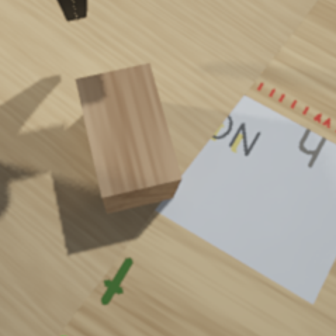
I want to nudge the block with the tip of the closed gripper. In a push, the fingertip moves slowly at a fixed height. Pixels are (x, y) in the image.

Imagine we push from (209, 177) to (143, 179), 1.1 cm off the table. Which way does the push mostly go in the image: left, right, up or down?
left

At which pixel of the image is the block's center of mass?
(127, 142)

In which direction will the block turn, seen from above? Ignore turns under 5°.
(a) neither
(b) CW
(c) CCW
b
